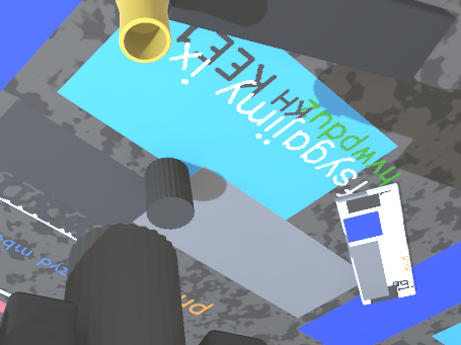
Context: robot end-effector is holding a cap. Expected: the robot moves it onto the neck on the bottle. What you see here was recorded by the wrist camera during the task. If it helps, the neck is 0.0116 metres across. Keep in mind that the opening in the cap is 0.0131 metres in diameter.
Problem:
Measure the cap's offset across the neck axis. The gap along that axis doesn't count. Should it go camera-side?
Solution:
Yes.
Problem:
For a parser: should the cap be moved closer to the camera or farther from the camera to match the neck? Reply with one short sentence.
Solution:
It should be moved closer to the camera.
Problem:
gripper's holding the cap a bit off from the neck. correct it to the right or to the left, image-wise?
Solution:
to the right
